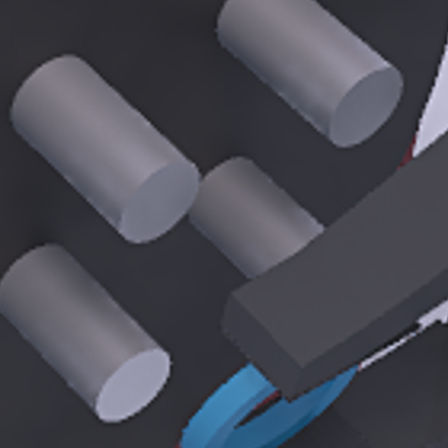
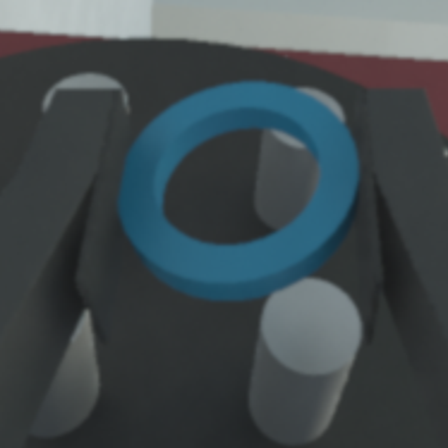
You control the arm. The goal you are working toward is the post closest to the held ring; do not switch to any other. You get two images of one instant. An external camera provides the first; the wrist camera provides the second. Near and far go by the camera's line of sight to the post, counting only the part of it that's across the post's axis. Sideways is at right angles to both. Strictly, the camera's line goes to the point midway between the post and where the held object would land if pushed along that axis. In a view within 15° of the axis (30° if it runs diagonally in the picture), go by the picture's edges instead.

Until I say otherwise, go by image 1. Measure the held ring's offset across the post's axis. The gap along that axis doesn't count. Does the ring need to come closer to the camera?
Yes.
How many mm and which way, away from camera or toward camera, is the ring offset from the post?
11 mm away from the camera.
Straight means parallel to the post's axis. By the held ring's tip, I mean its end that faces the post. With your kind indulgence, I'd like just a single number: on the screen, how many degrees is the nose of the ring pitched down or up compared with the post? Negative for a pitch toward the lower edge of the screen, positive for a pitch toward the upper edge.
+7°
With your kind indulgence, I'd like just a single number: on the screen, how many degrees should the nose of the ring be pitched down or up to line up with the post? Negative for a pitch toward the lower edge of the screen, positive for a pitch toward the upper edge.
-7°
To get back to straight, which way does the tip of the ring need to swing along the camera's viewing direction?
Away from the camera
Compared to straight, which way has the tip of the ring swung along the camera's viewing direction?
Toward the camera
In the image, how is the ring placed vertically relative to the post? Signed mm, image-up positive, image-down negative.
-12 mm
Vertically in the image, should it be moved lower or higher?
Higher
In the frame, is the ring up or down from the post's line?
It's down from the line in the frame.
